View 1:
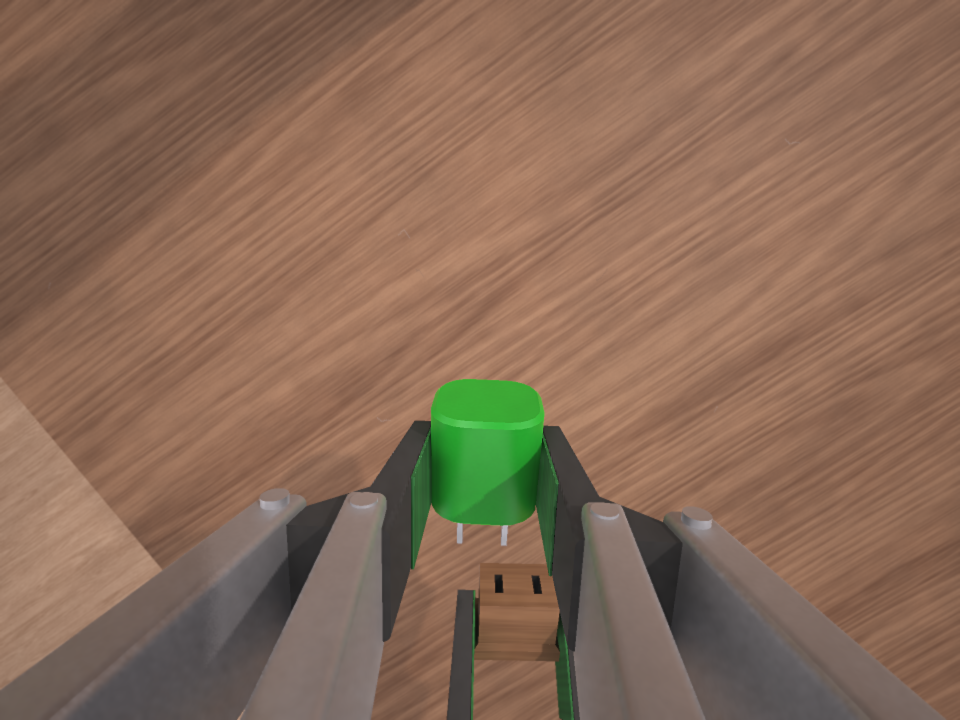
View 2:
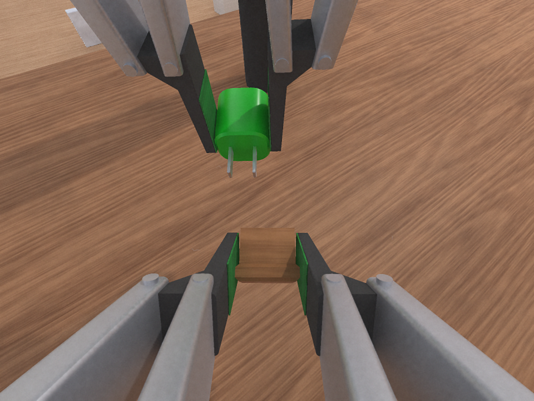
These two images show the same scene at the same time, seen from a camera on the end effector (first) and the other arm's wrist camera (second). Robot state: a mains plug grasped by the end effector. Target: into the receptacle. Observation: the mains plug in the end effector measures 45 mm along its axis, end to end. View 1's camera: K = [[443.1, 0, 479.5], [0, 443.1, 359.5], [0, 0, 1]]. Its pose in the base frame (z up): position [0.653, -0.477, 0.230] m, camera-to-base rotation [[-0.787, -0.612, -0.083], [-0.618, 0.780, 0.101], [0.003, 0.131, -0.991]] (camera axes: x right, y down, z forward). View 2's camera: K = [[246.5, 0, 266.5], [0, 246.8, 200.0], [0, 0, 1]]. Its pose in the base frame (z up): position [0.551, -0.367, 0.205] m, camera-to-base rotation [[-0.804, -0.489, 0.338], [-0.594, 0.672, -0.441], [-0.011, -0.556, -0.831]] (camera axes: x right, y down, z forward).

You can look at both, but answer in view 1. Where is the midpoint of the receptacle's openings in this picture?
[517, 583]
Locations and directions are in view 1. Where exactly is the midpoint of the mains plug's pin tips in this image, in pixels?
[481, 537]
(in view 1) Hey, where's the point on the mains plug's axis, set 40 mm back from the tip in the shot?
[487, 416]
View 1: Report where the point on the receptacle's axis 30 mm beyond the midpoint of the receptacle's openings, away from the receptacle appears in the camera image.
[523, 510]
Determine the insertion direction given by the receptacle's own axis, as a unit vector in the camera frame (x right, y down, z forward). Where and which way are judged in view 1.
[-0.03, 0.94, 0.35]
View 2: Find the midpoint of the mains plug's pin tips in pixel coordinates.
[242, 175]
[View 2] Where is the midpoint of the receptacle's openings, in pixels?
[267, 232]
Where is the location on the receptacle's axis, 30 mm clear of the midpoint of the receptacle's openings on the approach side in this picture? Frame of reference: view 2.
[267, 178]
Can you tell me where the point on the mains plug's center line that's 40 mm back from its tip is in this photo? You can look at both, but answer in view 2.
[244, 111]
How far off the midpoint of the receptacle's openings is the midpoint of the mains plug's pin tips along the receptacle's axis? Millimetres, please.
27 mm
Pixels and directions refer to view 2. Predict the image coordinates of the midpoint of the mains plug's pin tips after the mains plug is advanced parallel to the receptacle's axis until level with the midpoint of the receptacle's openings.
[239, 227]
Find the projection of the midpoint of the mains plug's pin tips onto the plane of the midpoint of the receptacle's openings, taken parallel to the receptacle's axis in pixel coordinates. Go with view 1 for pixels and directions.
[478, 606]
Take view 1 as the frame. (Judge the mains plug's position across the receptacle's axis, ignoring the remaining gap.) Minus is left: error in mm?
-12 mm
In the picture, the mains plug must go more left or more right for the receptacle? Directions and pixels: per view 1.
More right
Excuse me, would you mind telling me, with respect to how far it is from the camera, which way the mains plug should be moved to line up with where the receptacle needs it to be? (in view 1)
Farther from the camera
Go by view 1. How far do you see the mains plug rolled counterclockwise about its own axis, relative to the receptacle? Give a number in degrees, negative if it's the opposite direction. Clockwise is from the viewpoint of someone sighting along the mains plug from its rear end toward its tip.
-2
